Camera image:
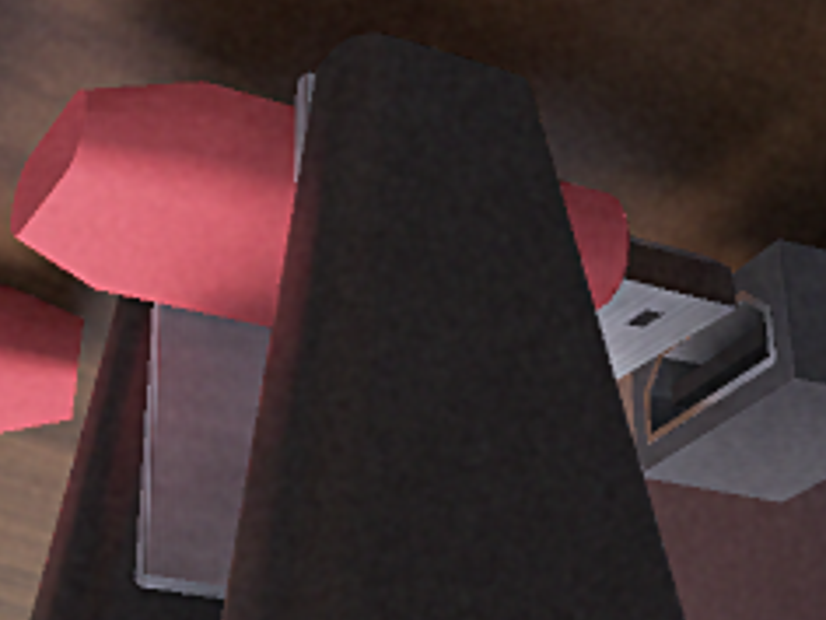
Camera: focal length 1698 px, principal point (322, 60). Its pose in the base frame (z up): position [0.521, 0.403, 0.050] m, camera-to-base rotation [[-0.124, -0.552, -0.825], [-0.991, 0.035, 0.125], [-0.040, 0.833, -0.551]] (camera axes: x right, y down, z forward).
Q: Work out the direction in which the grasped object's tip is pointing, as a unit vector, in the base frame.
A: [-0.56, -0.83, -0.03]

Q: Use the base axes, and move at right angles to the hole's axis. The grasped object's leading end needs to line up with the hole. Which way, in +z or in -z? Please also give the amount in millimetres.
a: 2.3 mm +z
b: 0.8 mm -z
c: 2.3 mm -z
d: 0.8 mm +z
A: a

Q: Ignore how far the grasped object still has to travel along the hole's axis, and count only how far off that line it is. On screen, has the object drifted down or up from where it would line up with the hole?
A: Up

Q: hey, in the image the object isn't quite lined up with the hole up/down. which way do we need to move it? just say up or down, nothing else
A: down

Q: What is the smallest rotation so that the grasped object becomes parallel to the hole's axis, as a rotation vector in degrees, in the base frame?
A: [-1, 1, 6]

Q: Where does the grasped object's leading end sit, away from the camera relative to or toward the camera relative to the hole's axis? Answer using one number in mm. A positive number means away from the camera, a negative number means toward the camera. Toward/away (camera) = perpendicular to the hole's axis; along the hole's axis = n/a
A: +0.5

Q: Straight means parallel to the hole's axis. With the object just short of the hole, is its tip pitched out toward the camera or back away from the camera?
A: Back away from the camera

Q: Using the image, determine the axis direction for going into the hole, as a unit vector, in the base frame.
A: [-0.47, -0.88, 0.00]
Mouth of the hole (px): (704, 363)
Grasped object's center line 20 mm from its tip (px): (398, 251)
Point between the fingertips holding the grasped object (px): (310, 174)
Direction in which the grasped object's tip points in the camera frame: [0.89, 0.26, 0.37]
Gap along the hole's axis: 2.9 mm
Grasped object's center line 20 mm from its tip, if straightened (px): (383, 258)
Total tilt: 6°
